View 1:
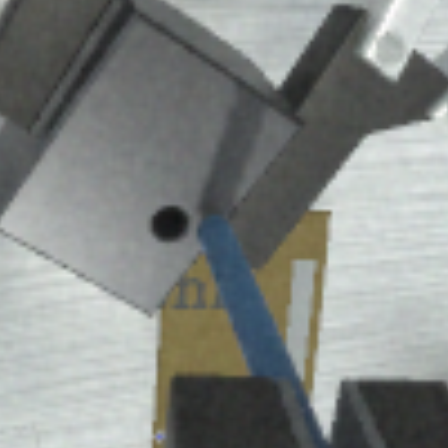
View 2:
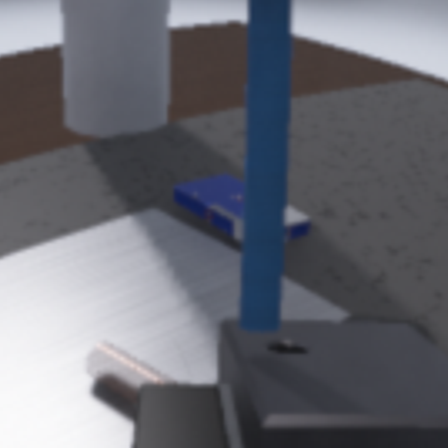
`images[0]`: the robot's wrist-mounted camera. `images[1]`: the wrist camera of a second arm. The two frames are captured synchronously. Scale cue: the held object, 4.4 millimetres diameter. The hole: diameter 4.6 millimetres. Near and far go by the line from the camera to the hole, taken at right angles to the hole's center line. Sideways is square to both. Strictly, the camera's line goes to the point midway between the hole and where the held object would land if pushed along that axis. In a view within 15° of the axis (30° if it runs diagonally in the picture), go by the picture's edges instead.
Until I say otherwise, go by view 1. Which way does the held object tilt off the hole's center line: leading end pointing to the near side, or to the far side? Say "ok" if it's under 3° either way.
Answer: ok
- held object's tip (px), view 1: (214, 231)
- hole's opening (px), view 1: (170, 224)
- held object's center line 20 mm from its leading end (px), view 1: (246, 308)
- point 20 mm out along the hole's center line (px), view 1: (196, 298)
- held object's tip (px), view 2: (259, 326)
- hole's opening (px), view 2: (288, 347)
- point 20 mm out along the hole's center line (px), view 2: (298, 166)
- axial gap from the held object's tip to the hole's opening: 3.1 mm
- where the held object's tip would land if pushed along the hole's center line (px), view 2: (257, 355)
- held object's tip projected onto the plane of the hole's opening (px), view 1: (209, 221)
